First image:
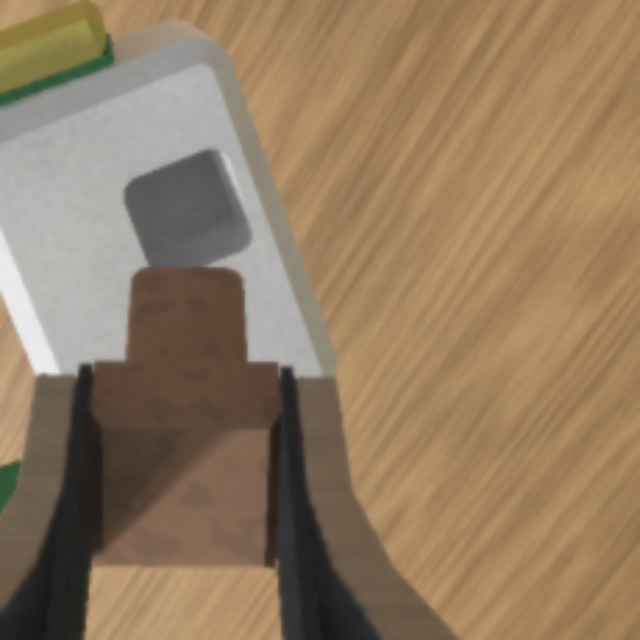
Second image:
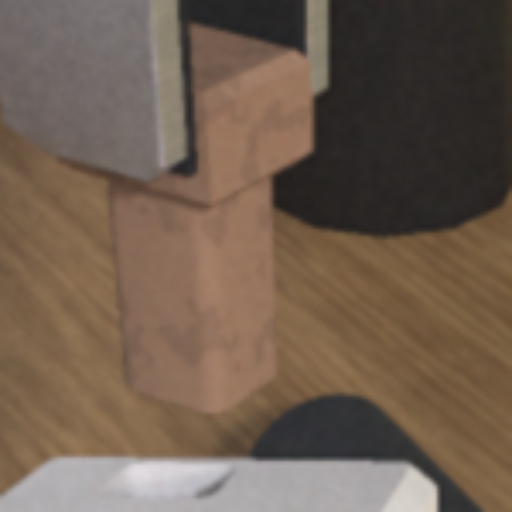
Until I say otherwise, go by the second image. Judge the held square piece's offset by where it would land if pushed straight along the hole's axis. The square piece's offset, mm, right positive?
4.1 mm

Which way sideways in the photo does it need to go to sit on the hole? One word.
left

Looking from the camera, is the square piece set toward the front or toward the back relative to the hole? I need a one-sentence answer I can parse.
It is set toward the front.

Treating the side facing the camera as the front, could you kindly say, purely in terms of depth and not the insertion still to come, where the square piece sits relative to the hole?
In front of it

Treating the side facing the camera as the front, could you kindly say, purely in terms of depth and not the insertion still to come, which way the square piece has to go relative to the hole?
Toward the back

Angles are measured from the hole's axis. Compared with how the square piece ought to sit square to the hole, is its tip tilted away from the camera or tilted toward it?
Away from the camera

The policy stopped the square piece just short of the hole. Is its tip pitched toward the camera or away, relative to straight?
Its tip is pitched away from the camera.

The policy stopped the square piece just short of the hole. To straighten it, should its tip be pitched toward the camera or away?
Its tip should be pitched toward the camera.

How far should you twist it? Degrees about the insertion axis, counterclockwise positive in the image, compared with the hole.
+20

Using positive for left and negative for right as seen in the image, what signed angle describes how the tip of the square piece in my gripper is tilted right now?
2°
